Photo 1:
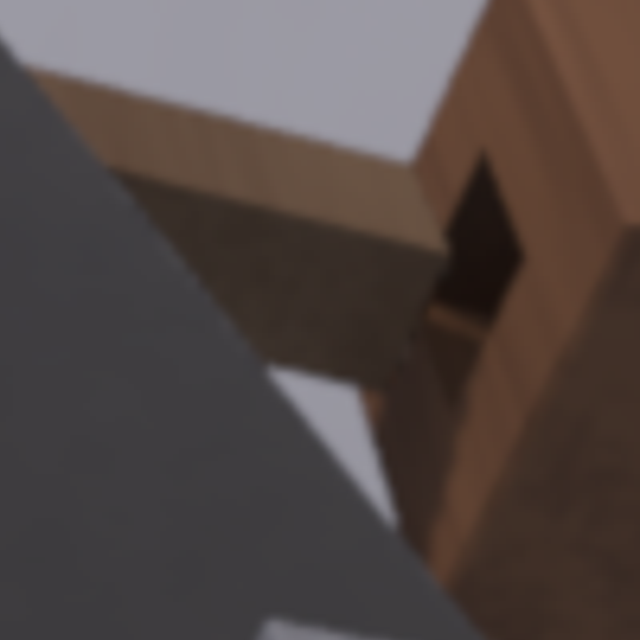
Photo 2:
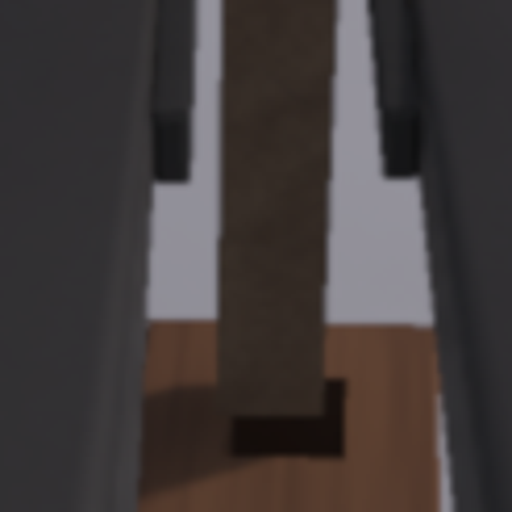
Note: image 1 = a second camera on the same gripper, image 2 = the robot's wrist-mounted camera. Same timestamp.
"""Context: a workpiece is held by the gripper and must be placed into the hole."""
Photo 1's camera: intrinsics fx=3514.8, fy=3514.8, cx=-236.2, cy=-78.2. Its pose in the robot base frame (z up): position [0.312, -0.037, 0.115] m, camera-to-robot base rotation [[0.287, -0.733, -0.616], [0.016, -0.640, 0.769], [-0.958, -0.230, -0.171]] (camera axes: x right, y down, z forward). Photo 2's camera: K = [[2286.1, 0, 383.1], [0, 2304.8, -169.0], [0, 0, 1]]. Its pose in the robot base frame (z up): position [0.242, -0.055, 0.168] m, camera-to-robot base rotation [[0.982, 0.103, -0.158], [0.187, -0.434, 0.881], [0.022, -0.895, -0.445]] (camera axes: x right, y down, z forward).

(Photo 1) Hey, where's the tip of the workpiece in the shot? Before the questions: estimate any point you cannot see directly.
(406, 280)
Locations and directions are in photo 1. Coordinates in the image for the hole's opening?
(467, 278)
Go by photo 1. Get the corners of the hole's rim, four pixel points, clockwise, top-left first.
(483, 144), (527, 257), (450, 415), (411, 297)
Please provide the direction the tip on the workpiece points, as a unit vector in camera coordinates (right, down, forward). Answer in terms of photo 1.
[0.95, 0.25, 0.18]
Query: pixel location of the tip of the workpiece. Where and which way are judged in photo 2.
(268, 384)
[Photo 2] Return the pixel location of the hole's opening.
(286, 416)
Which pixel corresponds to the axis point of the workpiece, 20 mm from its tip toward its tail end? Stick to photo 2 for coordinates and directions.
(274, 155)
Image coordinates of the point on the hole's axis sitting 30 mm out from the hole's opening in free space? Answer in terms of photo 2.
(287, 67)
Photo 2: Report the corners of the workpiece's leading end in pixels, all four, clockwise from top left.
(223, 354), (312, 354), (315, 415), (222, 415)
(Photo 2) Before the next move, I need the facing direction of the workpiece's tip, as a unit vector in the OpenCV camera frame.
[-0.04, 0.90, 0.44]
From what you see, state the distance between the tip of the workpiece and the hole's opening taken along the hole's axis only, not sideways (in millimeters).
2.2 mm
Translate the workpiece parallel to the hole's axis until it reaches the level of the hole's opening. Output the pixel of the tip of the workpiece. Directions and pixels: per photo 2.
(268, 407)
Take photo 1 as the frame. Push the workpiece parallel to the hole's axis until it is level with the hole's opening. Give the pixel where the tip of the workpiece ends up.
(451, 290)
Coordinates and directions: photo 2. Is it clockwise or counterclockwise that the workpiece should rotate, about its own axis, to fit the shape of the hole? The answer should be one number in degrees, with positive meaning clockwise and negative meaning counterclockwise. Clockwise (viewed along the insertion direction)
3
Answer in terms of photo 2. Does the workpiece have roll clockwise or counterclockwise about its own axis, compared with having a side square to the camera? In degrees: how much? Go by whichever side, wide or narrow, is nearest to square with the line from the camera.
Counterclockwise, 1 degree
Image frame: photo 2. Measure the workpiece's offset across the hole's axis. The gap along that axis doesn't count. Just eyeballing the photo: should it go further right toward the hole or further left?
It should go further right.
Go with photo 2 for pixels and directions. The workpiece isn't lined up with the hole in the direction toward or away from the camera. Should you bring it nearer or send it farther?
Nearer
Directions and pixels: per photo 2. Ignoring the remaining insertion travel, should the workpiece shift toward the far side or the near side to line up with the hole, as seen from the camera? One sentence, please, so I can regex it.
It should shift toward the near side.
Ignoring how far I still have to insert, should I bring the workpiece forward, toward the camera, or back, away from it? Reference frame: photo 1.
I should bring it forward.
